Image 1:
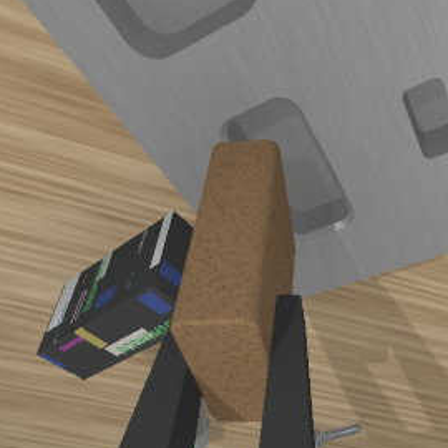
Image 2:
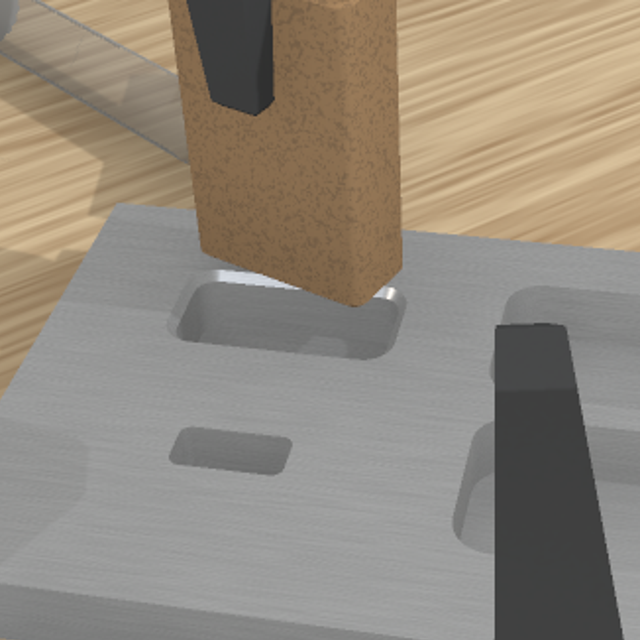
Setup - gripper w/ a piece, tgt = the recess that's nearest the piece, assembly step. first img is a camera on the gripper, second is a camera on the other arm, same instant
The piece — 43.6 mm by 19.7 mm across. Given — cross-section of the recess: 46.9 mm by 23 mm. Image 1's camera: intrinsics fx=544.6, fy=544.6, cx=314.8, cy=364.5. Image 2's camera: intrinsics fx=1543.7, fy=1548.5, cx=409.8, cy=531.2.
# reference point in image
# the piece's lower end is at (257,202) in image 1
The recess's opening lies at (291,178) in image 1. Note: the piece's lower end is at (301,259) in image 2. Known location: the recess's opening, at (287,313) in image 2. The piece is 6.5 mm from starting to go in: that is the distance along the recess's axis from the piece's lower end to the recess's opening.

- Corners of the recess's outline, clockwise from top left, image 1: (219,130), (288,98), (353,220), (293,241)
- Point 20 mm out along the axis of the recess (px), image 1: (287,220)
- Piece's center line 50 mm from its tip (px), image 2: (284,47)
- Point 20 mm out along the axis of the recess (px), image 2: (280,235)
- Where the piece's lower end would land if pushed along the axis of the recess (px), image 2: (302,283)
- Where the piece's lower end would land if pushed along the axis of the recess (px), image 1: (259,189)
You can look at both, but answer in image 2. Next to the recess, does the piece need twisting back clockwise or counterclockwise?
counterclockwise
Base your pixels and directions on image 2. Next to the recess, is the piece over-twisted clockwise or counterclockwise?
clockwise
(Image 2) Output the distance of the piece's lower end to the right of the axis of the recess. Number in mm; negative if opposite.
4
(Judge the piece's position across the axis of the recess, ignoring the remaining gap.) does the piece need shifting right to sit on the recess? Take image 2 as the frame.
no
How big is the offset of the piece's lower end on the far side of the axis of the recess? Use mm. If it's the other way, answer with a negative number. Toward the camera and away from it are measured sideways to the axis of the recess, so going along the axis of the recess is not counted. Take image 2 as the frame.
11
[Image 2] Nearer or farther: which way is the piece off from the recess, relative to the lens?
Farther
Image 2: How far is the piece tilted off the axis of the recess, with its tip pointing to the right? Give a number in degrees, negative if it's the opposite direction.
0
